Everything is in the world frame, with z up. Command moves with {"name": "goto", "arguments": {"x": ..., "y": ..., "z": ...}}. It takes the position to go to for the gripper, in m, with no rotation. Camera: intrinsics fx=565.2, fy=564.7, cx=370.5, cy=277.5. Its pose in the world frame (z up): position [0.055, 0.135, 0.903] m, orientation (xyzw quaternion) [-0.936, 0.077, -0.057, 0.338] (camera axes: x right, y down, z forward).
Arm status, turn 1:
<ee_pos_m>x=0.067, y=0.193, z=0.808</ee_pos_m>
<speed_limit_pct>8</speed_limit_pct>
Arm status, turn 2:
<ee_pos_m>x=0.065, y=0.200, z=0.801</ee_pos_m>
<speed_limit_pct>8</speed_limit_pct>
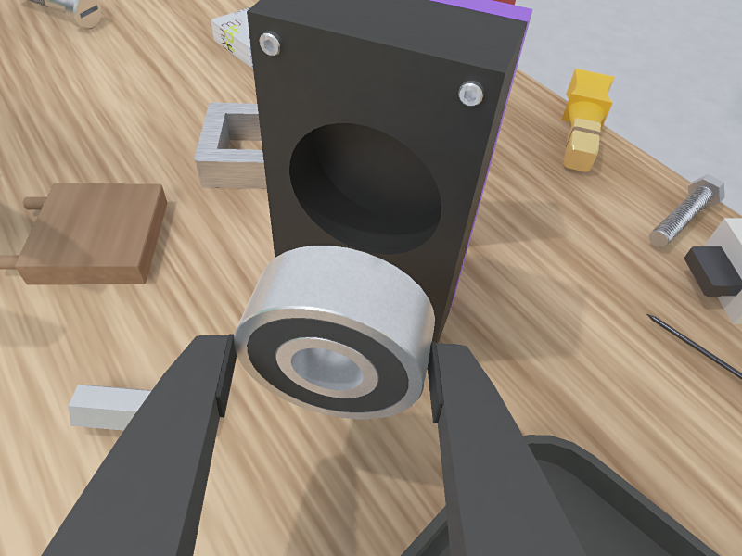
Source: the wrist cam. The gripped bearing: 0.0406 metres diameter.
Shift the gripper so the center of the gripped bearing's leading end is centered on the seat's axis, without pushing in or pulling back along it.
{"name": "goto", "arguments": {"x": 0.058, "y": 0.204, "z": 0.807}}
